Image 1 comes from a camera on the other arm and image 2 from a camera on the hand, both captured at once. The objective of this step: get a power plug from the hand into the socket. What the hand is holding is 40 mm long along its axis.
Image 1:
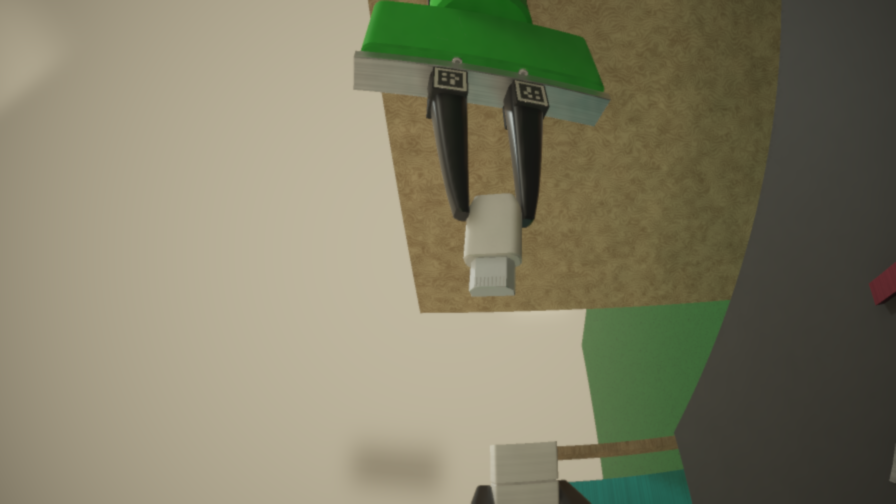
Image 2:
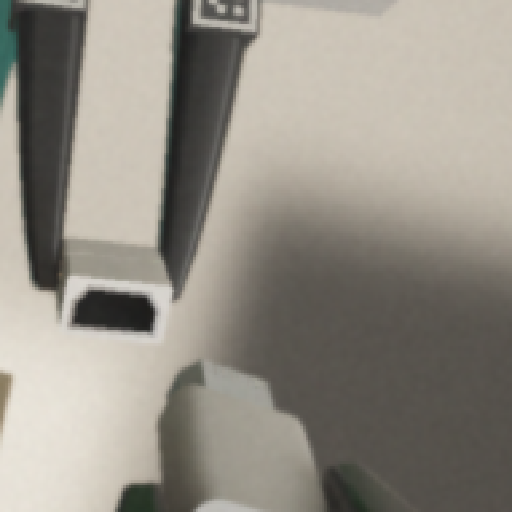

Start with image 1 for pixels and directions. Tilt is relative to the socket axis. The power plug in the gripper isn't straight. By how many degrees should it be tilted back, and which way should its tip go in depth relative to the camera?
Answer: 2°, tip away from the camera

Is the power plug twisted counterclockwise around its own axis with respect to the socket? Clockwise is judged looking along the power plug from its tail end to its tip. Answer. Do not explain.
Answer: no

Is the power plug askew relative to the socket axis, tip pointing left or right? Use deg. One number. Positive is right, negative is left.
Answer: -5

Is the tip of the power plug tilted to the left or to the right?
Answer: The tip is tilted to the left.

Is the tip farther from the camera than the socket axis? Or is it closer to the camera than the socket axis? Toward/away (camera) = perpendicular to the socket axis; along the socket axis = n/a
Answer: closer

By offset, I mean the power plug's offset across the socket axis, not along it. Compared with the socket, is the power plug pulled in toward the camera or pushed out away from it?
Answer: Pulled in
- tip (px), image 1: [491, 291]
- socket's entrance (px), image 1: [522, 443]
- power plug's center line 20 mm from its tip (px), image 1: [493, 243]
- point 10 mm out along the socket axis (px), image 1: [521, 416]
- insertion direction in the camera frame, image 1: [0.00, 0.88, -0.48]
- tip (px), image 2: [222, 390]
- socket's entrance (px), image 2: [115, 310]
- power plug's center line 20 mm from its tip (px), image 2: [235, 455]
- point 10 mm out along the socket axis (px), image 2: [120, 331]
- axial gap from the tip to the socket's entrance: 53.1 mm
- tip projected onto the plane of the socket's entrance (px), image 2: [174, 267]
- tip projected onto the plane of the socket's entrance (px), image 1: [497, 444]
